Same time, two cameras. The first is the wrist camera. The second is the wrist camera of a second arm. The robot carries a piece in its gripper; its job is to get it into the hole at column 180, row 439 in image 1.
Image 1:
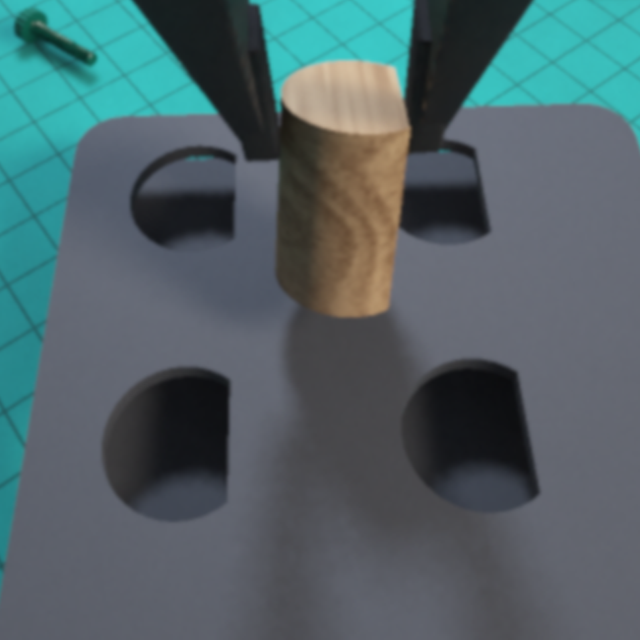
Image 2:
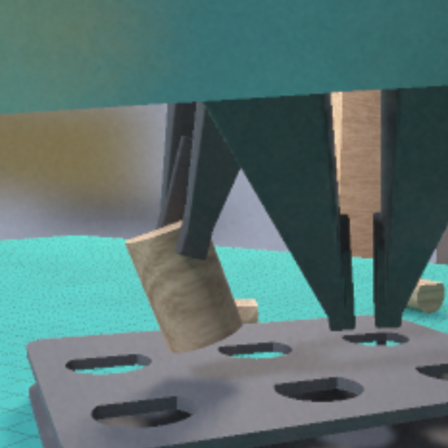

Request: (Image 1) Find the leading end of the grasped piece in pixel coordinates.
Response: (343, 270)
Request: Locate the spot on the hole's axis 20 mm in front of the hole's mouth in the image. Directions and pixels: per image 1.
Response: (165, 391)
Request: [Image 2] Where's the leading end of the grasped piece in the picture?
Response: (206, 335)
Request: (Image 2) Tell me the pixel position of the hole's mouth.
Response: (319, 387)
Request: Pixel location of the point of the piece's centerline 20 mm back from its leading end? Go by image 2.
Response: (183, 278)
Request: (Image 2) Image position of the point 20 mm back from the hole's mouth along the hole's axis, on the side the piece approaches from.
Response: (320, 323)
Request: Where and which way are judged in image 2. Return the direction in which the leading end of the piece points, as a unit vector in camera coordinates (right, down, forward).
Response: [0.30, 0.91, 0.28]
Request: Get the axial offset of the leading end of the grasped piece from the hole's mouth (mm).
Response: 12.0
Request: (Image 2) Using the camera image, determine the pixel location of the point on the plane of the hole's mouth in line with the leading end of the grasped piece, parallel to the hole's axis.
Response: (206, 371)
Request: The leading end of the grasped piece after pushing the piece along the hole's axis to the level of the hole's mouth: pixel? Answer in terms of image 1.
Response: (341, 303)
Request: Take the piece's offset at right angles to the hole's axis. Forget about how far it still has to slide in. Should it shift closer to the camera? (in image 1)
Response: Yes
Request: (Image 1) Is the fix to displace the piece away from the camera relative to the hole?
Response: No
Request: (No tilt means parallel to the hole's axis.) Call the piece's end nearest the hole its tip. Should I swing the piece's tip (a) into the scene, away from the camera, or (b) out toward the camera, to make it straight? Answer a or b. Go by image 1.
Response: a
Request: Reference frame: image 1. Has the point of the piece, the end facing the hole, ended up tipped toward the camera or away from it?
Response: Toward the camera
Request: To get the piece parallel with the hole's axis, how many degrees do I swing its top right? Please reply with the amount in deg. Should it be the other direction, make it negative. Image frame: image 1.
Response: -5
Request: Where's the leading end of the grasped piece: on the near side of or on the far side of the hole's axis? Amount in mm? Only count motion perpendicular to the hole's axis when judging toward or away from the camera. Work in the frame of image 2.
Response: 17.5 mm to the far side
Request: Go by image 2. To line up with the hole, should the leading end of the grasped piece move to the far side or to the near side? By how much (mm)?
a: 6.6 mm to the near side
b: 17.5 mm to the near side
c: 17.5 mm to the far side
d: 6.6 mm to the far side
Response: b
